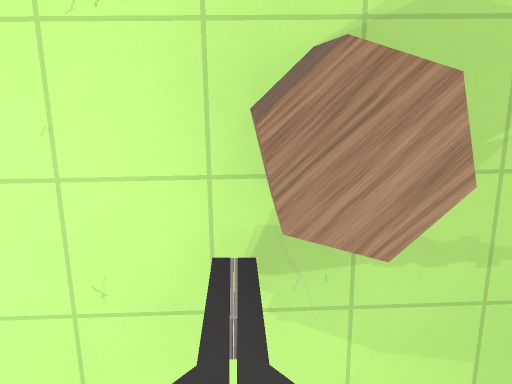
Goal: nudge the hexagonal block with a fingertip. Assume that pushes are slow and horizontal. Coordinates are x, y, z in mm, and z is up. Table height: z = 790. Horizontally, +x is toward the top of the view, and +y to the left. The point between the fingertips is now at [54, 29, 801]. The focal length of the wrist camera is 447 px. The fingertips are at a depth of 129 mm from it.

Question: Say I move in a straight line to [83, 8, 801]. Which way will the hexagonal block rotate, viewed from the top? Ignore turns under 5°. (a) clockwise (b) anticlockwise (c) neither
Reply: c

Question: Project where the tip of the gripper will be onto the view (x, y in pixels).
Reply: [308, 180]

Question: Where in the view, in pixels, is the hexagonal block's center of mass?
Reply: [347, 142]

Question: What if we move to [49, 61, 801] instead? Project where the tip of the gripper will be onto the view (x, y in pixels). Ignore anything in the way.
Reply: [121, 296]
